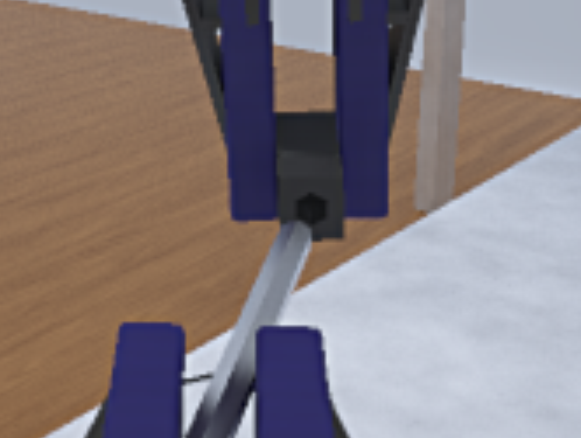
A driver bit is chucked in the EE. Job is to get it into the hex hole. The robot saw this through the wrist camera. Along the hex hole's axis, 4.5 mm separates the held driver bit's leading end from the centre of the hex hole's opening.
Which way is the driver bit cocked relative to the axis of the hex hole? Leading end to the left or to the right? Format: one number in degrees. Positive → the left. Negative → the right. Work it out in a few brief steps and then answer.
Leading end at [296, 234]
30 mm back along its center line: [240, 366]
If it were straight, that would be at [304, 371]
The difference has a component of 63.6 px to the left
At about 9.69 px/mm, that's 63.6 / 9.69 = 6.6 mm
Its rear end leans asin(6.6 / 30) = 13° that way, so its leading end points to the right
Answer: -13
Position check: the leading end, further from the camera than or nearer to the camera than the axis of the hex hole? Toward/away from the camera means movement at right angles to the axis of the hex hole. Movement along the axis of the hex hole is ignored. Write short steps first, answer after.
Leading end at [296, 234], hex hole at [311, 209]
Gap along the axis ≈ 4.5 mm
Pushed straight in, it lands at [295, 218]
Its miss has a component of 8.4 px further from the camera
Scale that way ≈ 7.11 px/mm
Offset = 8.4 / 7.11 = 1.2 mm
Answer: further
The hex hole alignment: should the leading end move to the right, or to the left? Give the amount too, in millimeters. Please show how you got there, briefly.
Leading end at [296, 234], hex hole at [311, 209]
Gap along the axis ≈ 4.5 mm
Pushed straight in, it lands at [295, 218]
Its miss has a component of 16.3 px to the left
Scale that way ≈ 7.84 px/mm
Offset = 16.3 / 7.84 = 2.1 mm
Answer: 2.1 mm right
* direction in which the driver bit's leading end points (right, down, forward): [0.27, -0.29, 0.92]
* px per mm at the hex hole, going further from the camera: 7.1
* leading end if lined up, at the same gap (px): [312, 225]
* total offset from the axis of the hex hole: 2.4 mm
